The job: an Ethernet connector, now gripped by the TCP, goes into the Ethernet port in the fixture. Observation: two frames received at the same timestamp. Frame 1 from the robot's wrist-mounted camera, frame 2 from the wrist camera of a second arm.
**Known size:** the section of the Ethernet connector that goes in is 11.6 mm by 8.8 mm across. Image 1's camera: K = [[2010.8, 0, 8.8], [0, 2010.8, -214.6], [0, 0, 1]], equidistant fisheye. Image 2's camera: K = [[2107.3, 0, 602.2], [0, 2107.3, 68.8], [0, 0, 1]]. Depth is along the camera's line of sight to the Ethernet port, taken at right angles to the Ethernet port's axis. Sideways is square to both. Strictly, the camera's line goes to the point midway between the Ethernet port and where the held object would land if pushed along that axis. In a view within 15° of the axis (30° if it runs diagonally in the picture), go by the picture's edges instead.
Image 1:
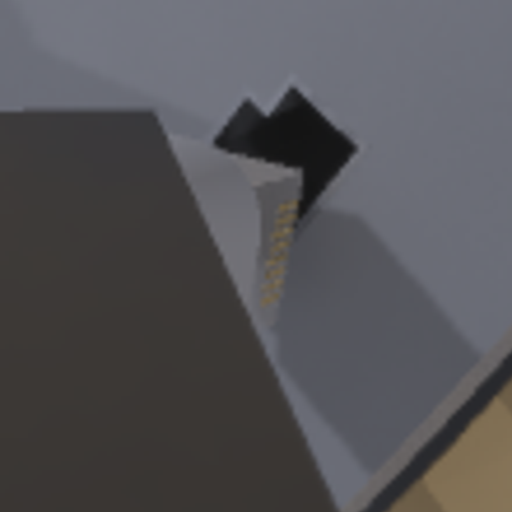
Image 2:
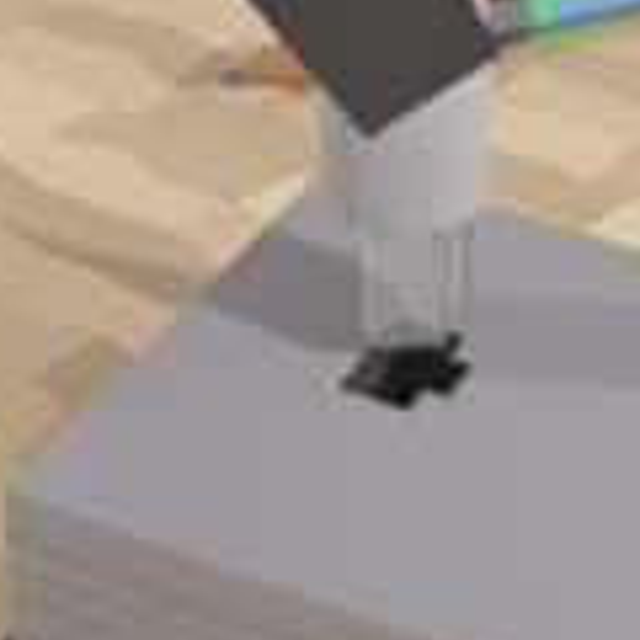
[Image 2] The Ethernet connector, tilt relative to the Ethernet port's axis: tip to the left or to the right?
right
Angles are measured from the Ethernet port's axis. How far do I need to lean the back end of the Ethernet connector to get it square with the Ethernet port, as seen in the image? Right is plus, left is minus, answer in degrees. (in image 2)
3°
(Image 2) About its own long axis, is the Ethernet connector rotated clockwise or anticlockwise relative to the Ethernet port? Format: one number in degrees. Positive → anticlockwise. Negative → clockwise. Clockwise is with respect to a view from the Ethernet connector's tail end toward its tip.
30
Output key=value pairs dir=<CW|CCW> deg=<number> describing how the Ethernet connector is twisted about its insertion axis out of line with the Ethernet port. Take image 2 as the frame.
dir=CCW deg=30
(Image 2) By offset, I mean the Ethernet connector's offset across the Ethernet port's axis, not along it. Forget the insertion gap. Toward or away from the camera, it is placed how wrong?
Too far away from the camera
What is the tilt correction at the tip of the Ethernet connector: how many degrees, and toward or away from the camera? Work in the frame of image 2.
6° toward the camera
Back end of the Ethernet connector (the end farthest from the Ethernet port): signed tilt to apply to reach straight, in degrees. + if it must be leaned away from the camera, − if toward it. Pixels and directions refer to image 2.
6°
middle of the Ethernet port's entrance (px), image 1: (279, 174)
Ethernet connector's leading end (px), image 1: (249, 237)
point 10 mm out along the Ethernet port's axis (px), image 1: (215, 201)
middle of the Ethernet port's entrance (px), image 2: (402, 362)
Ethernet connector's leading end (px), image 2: (402, 302)
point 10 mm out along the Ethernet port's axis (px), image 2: (407, 267)
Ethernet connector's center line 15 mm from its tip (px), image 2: (401, 166)
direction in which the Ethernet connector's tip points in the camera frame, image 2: [-0.05, 0.81, 0.58]
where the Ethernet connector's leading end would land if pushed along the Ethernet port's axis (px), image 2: (400, 332)
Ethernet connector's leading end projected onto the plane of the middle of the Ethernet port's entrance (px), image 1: (270, 227)
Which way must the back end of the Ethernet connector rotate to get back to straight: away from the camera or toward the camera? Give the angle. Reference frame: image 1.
Away from the camera, 6°
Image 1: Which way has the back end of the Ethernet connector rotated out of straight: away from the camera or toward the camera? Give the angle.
Toward the camera, 6°
